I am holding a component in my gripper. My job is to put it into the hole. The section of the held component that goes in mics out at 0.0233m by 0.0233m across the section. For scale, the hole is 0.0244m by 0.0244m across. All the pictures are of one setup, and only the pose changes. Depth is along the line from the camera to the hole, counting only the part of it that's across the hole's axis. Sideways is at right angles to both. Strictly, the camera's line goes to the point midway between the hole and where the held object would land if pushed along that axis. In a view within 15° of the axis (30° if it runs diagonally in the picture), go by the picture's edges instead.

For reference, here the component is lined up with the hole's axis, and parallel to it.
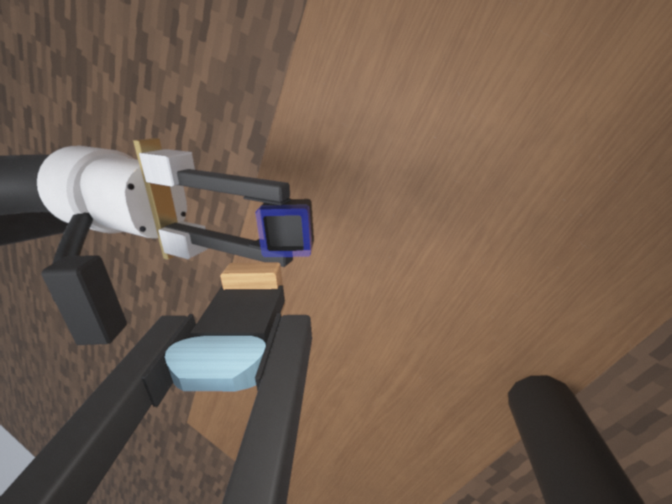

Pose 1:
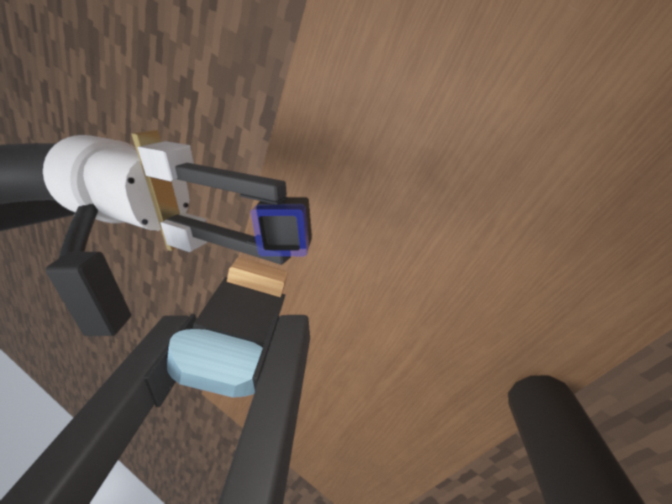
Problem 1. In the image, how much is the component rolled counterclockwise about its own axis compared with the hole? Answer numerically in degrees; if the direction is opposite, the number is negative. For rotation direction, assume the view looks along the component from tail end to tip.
-20

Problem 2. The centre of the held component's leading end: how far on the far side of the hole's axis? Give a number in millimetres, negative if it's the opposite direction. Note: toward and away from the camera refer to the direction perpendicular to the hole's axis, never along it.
-6

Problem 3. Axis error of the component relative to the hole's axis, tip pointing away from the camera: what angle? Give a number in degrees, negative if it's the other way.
+5

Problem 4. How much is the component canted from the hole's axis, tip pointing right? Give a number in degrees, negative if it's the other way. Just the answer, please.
0
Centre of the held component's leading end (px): (258, 284)
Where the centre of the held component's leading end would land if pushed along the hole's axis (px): (287, 228)
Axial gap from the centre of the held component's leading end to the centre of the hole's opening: 61 mm

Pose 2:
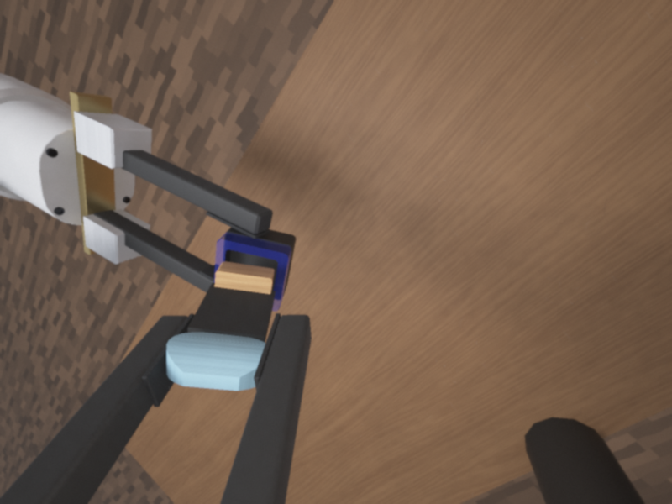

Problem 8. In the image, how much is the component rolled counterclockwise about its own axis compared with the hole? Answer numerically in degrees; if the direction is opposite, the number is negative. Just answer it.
+1

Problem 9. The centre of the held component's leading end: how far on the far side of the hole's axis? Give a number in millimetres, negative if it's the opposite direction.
+2

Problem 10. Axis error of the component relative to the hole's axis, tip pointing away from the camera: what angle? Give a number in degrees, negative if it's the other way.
+5

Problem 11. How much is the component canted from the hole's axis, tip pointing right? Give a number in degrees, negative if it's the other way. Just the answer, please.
-5
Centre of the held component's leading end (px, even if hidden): (246, 286)
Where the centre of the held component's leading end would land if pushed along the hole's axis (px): (249, 281)
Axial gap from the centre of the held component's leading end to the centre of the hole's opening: 5 mm

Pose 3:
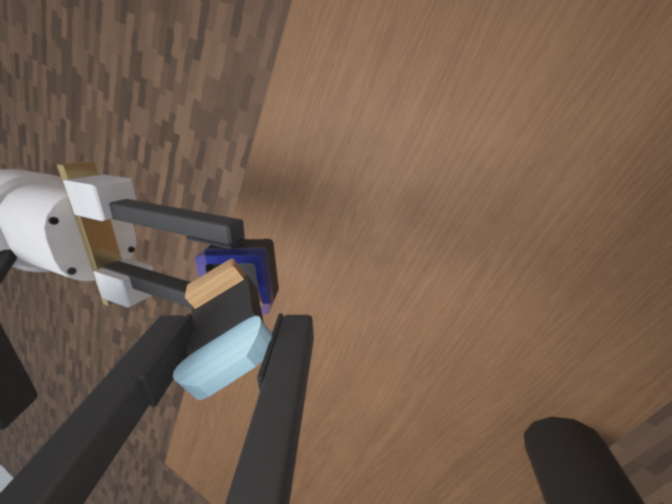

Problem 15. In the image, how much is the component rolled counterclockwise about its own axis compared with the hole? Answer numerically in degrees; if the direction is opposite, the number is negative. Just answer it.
+25

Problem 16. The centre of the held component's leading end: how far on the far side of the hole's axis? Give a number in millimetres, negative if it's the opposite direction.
-3

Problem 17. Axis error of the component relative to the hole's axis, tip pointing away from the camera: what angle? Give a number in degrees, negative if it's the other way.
+14

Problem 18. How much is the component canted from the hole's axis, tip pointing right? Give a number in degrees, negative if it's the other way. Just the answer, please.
-16
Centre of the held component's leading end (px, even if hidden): (225, 289)
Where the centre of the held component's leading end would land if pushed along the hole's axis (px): (232, 279)
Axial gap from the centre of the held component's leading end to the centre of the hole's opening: 10 mm

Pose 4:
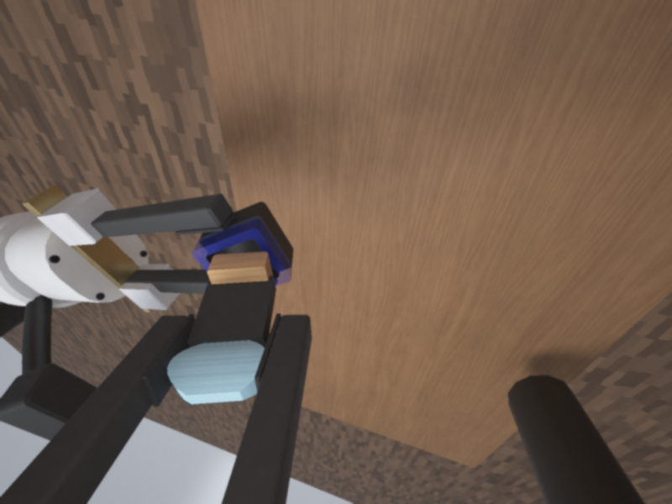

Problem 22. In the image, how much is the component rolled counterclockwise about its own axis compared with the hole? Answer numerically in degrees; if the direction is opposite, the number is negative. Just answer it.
-20

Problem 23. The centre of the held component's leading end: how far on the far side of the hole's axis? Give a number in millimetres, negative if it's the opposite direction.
+1

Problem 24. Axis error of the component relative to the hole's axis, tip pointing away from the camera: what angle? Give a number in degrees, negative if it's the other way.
0

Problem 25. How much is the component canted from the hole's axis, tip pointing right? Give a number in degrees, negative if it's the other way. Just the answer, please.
0
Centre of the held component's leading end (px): (246, 272)
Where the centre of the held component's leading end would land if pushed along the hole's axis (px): (247, 269)
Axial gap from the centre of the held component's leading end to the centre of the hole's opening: 2 mm
